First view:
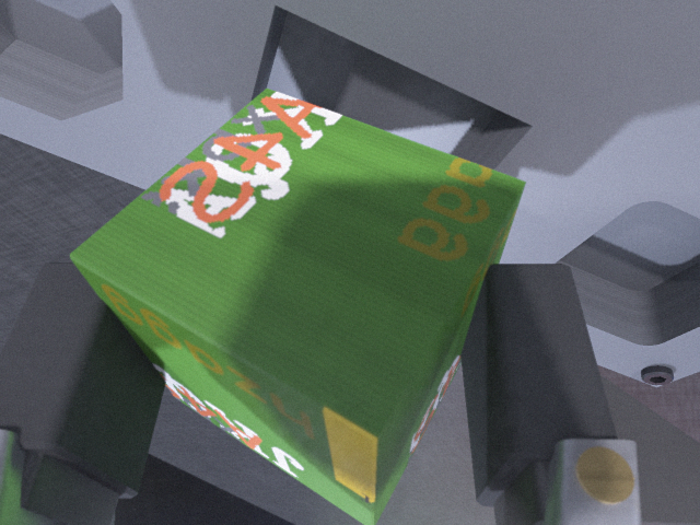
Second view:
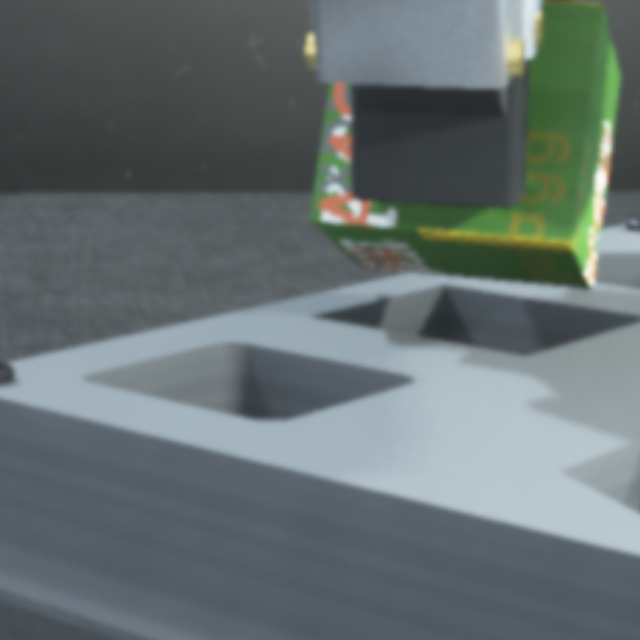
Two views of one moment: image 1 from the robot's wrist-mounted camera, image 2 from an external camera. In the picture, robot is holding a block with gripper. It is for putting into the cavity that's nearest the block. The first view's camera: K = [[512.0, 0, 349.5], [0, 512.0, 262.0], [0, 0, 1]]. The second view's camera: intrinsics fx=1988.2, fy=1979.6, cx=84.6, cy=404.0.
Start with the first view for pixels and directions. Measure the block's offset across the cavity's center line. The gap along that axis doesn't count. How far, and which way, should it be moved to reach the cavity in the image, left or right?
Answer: 6 mm left
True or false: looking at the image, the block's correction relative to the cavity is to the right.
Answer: False
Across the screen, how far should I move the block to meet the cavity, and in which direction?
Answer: 6 mm to the left
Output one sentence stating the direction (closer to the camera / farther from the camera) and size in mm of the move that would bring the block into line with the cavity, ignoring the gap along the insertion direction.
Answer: Move it 2 mm closer to the camera.
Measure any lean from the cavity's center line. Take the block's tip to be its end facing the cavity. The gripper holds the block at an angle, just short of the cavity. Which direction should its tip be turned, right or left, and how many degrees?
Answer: Left, 20 degrees
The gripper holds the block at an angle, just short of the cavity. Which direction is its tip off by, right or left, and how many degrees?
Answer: Right, 20 degrees
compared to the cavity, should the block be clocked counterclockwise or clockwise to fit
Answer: clockwise
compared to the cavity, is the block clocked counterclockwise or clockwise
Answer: counterclockwise
